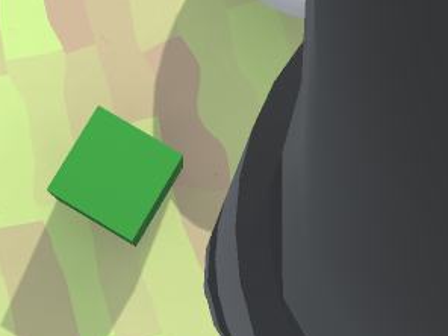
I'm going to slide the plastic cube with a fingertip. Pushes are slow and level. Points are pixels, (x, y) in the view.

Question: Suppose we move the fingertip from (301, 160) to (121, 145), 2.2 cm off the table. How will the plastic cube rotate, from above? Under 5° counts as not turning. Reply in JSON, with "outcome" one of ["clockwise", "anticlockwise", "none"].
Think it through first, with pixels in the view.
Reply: In the view, it goes mostly left.
The center of mass is at (117, 178).
The push's line passes above the center of mass.
Pushing left, above the center of mass, turns it counterclockwise.
Answer: {"outcome": "anticlockwise"}
